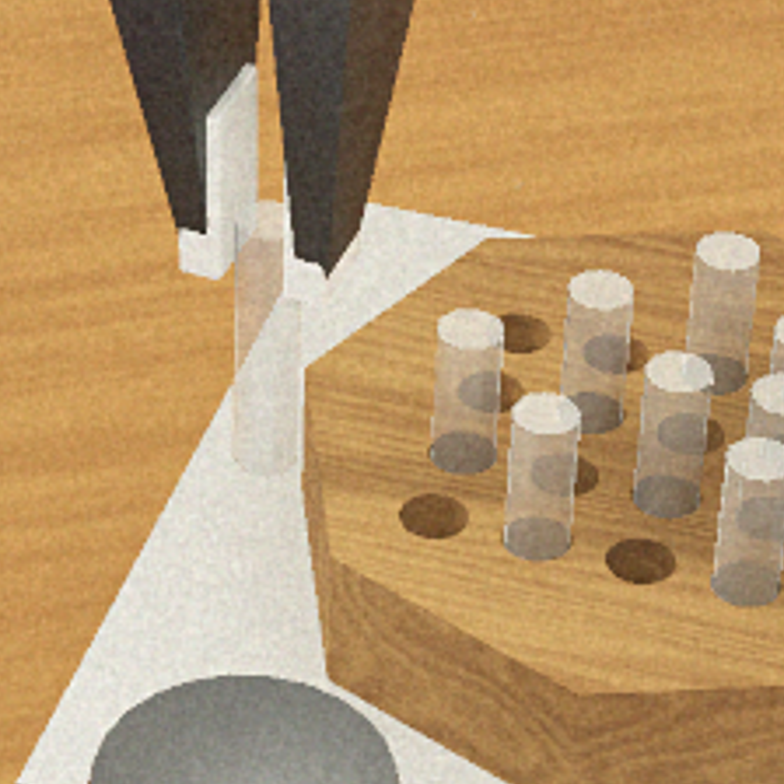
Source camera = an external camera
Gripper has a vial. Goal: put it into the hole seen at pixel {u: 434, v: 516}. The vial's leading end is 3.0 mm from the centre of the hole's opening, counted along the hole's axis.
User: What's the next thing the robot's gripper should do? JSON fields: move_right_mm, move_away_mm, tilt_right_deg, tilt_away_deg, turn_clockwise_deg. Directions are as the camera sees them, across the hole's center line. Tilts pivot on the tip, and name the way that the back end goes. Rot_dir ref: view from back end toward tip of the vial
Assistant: {"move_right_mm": 27.7, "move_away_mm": -9.3, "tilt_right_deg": 0, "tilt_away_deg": -2, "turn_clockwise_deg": 0}
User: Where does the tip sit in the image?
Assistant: (265, 459)
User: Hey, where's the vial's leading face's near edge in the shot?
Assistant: (264, 476)
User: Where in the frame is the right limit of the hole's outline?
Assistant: (469, 517)
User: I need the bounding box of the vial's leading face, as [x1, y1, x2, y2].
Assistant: [236, 441, 294, 476]
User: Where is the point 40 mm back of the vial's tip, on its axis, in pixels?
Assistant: (268, 254)
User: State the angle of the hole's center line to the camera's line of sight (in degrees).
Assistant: 50 deg
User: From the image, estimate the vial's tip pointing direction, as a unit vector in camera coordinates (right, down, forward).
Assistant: [-0.02, 0.78, 0.63]
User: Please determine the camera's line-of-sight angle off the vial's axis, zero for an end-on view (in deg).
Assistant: 53 deg
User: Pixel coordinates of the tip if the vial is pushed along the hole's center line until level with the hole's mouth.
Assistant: (265, 473)
